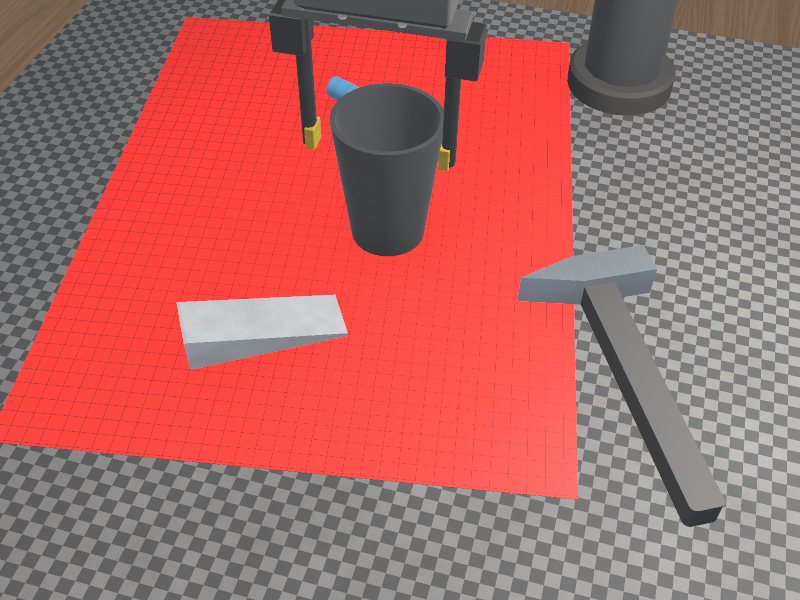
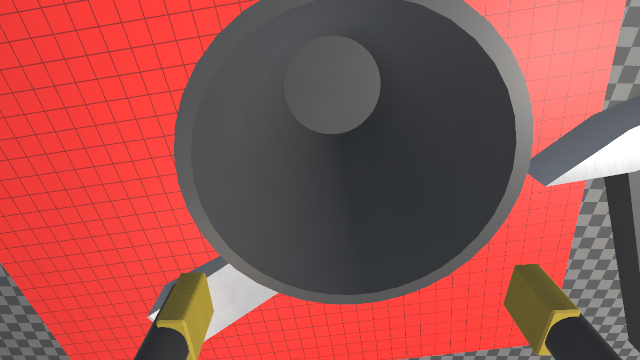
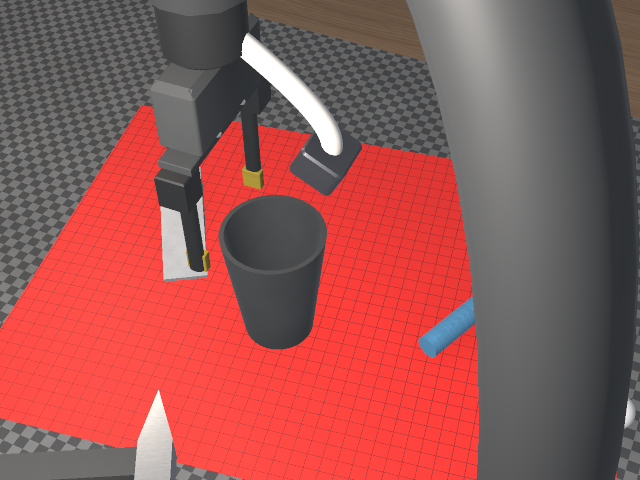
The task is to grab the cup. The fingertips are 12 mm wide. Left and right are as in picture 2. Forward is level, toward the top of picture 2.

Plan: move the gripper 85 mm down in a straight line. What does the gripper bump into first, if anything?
The cup
